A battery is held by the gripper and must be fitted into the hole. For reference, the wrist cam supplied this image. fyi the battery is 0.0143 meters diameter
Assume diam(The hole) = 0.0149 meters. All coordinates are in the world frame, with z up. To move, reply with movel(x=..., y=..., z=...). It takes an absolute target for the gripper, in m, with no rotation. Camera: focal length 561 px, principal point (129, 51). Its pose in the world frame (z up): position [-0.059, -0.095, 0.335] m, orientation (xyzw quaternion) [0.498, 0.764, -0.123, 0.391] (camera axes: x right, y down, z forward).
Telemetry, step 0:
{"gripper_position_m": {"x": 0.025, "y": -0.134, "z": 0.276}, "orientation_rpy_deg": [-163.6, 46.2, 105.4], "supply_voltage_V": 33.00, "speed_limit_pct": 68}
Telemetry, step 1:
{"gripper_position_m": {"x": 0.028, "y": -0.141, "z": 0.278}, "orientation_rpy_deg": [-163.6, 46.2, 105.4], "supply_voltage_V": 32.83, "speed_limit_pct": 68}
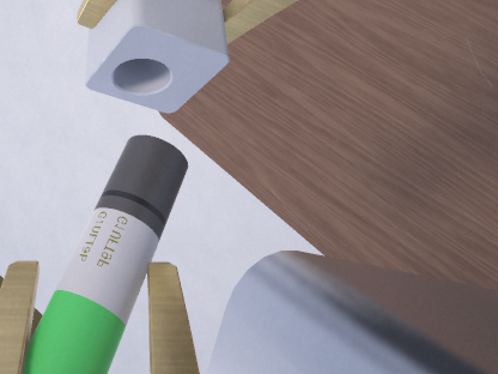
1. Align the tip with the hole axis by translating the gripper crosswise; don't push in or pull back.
movel(x=0.035, y=-0.144, z=0.277)

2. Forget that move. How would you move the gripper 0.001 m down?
movel(x=0.028, y=-0.141, z=0.277)

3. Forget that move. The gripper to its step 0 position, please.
movel(x=0.025, y=-0.134, z=0.276)
